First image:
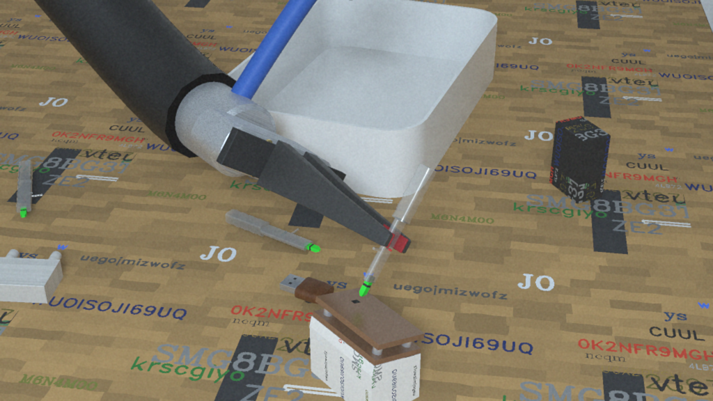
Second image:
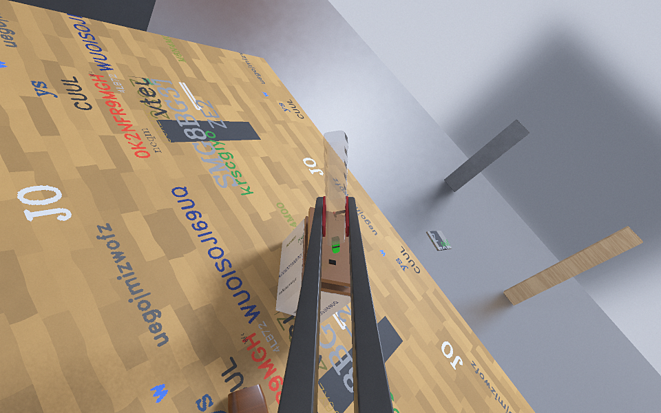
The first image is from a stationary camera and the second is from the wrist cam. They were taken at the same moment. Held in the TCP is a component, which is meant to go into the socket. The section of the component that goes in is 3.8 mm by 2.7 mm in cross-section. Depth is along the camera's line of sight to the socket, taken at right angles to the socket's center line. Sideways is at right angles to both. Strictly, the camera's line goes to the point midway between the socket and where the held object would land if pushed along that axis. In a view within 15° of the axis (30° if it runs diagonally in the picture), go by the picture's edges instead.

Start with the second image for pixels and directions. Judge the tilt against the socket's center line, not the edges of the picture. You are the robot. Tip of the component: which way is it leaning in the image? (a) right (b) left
a
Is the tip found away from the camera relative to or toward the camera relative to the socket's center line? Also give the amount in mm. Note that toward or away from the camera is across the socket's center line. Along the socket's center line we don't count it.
Away, 3.0 mm
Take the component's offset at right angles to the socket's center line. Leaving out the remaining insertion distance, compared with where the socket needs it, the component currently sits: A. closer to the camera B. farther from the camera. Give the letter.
B
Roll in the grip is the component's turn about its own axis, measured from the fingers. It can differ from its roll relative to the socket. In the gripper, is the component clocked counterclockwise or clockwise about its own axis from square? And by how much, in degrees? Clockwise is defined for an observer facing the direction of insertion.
Hard to tell from this view: probably between 22° clockwise and 23° counterclockwise. I'd look again from closer, or from another side.
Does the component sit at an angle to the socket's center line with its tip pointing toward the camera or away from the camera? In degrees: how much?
Away, 10°
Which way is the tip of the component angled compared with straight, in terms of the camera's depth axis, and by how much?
Away from the camera, 10°
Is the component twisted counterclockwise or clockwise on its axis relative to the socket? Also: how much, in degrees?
Can't tell exactly from this view: probably between 4° clockwise and 41° counterclockwise. A closer look or another angle would help.
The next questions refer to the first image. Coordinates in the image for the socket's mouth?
(355, 301)
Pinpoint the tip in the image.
(361, 295)
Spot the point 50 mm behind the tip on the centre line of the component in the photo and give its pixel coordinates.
(405, 210)
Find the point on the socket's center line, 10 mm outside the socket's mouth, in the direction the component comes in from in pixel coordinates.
(359, 284)
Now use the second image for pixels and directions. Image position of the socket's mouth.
(332, 262)
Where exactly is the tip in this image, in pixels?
(335, 252)
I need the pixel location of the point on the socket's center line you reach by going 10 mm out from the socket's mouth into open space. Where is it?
(339, 251)
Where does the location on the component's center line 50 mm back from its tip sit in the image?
(335, 183)
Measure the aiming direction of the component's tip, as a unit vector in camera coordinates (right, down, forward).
[0.00, 0.71, 0.70]
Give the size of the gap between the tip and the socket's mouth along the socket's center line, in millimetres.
5.0 mm
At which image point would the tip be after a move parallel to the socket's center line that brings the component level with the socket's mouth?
(332, 257)
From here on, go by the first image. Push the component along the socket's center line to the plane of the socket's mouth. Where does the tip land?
(359, 304)
